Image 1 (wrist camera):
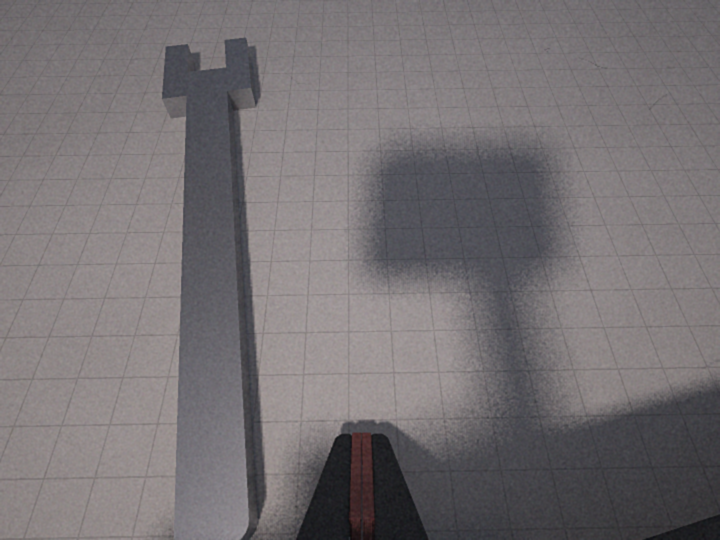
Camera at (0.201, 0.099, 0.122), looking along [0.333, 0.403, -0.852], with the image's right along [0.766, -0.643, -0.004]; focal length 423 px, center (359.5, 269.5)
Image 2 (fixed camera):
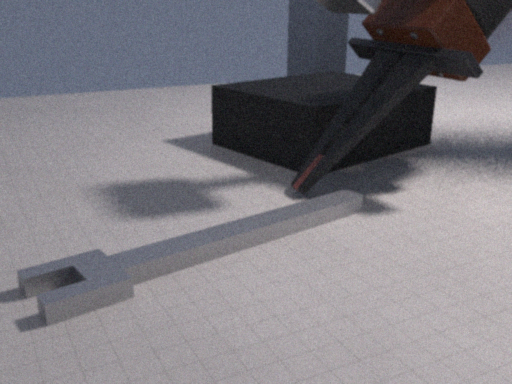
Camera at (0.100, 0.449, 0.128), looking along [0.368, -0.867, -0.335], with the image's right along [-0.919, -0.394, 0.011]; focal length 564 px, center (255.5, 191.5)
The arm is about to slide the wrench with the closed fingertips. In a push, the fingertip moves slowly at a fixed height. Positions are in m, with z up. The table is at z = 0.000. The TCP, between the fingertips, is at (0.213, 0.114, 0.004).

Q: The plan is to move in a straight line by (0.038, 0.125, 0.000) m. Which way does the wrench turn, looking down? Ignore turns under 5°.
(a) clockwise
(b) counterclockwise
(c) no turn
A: c

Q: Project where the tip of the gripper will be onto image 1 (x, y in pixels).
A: (235, 129)

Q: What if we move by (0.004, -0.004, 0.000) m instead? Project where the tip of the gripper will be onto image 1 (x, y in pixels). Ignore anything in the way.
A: (383, 441)

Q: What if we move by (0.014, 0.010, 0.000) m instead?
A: (375, 378)
